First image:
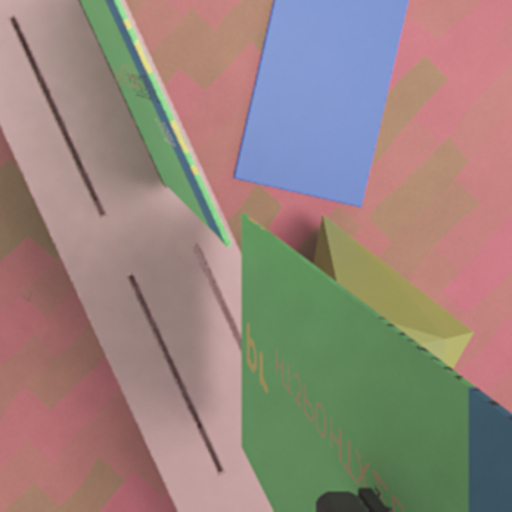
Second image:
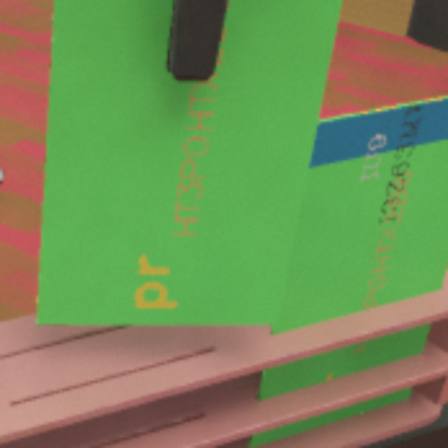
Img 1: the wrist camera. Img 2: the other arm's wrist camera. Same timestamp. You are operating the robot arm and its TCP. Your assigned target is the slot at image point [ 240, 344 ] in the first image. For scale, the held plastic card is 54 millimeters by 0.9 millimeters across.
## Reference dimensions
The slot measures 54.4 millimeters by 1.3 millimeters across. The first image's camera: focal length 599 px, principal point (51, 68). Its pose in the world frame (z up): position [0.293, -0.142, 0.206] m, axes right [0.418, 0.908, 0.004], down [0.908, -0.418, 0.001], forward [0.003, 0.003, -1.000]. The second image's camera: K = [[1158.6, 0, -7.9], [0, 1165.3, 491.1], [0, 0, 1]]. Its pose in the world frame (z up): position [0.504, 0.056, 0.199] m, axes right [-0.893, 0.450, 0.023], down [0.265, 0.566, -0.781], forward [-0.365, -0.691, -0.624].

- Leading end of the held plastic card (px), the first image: (243, 329)
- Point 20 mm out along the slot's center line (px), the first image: (270, 387)
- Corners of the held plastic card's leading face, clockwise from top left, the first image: (241, 219), (244, 219), (244, 440), (241, 440)
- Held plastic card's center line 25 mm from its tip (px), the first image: (285, 387)
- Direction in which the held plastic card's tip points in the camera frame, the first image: [0.00, 0.00, 1.00]
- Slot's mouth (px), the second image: (116, 374)
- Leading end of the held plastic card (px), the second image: (157, 324)
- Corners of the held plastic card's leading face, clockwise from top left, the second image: (42, 322), (269, 323), (270, 325), (43, 325)
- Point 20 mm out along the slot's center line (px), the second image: (124, 296)
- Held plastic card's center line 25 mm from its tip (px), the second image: (170, 219)
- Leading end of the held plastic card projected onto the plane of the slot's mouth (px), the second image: (151, 367)
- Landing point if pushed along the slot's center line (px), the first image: (228, 310)
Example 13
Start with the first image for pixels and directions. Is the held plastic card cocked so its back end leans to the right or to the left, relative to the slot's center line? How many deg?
0 deg
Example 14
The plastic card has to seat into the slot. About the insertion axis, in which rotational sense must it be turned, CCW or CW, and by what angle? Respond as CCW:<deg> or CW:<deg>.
CCW:25
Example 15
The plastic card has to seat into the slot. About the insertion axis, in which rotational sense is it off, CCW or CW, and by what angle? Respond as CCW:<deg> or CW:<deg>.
CW:25
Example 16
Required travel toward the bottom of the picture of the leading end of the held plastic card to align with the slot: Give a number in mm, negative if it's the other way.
8.6
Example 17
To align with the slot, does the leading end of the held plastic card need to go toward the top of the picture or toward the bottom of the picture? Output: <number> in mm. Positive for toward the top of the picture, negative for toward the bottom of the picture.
-8.6
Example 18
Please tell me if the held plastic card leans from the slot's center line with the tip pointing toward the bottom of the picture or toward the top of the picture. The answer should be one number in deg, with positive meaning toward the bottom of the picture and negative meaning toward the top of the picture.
0
